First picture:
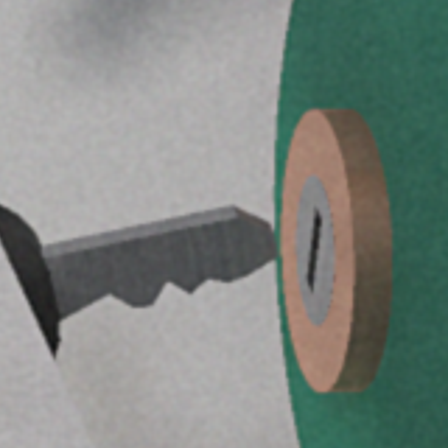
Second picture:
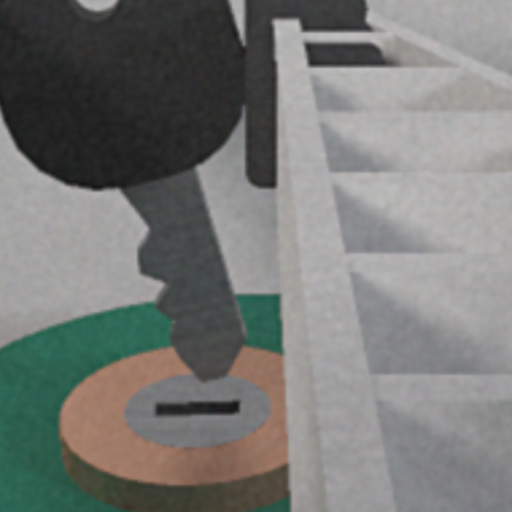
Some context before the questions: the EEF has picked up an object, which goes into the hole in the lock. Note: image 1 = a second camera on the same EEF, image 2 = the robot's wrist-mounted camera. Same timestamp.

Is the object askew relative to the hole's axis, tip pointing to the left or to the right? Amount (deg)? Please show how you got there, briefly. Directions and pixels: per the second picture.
Tip at (214, 374)
30 mm back along its center line: (120, 72)
If it were straight, that would be at (198, 61)
The difference has a component of 78.8 px to the left
At about 11.6 px/mm, that's 78.8 / 11.6 = 6.8 mm
Its back end leans asin(6.8 / 30) = 13° that way, so its tip points to the right
Final answer: right, 13°

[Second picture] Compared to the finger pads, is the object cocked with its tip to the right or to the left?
right

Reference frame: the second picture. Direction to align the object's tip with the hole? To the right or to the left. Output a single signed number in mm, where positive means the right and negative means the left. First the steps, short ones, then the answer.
Tip at (214, 374), hole at (197, 409)
Gap along the axis ≈ 4.0 mm
Pushed straight in, it lands at (216, 413)
Its miss has a component of 18.6 px to the right
Scale that way ≈ 10.84 px/mm
Offset = 18.6 / 10.84 = 1.7 mm
Final answer: -1.7

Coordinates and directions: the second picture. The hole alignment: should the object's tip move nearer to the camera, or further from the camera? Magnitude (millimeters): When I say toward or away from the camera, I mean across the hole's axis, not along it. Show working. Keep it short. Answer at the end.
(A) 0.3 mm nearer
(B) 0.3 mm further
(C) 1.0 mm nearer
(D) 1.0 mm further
The second picture: tip at (214, 374), hole at (197, 409)
The first picture: tip at (274, 239), hole at (314, 250)
Let g be the gap along the axis, d the offset away from the second picture's camera, and s the offset to the right in the second picture
s ≈ 1.7 mm
In the second picture it looks 3.0 mm out along the axis: 0.87 g + 0.49 d = 3.0
In the first picture it looks -1.0 mm across the axis (down is positive): -0.48 d - 0.88 s = -1.0
Solving: g = 4.0 mm, d = -1.0 mm
Final answer: D
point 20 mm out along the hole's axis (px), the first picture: (94, 254)
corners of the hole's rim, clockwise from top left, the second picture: (155, 403), (240, 401), (240, 414), (154, 417)
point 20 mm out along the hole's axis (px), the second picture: (186, 208)
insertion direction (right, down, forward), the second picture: [0.04, 0.96, 0.28]
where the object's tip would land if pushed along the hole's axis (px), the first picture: (319, 239)

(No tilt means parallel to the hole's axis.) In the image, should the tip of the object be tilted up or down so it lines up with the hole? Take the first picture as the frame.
down

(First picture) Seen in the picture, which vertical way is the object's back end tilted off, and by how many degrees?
Down, 11°

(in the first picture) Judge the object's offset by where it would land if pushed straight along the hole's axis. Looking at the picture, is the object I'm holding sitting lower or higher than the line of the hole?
higher

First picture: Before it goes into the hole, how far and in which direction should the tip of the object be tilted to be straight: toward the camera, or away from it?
7° away from the camera

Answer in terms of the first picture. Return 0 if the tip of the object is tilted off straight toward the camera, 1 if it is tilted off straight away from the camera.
0
